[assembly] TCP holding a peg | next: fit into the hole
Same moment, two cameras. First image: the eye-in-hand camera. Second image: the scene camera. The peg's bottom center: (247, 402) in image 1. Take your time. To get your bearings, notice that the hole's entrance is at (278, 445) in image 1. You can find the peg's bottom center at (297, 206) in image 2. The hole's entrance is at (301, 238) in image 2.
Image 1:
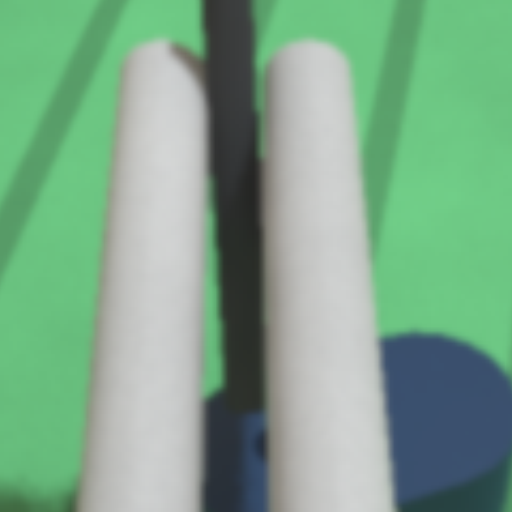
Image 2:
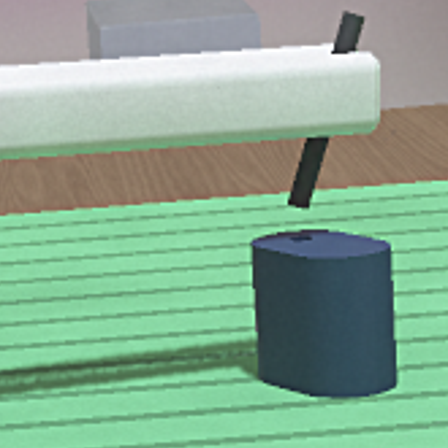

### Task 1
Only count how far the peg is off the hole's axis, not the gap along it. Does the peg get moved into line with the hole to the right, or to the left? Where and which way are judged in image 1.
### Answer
right
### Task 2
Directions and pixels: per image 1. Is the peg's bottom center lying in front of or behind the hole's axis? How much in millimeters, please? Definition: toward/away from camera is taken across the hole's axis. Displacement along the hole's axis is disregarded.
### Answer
0 mm
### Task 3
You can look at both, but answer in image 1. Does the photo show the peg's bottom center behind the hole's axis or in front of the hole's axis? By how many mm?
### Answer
0 mm
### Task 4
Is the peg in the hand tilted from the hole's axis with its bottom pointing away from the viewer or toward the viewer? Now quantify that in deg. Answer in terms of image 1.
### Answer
toward, 21°
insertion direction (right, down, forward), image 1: [0.03, 0.75, 0.66]
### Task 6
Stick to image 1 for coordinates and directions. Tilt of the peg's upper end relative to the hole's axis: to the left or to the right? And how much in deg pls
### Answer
left, 1°
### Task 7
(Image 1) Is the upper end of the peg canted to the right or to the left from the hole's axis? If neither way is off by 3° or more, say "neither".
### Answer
neither
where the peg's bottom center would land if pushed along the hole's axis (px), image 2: (299, 236)
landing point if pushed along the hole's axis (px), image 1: (249, 442)
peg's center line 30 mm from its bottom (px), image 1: (230, 64)
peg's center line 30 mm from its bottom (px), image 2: (344, 49)
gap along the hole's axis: 6 mm
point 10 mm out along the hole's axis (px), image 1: (277, 371)
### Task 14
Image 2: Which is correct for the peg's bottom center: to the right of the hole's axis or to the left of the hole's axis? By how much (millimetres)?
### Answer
0 mm
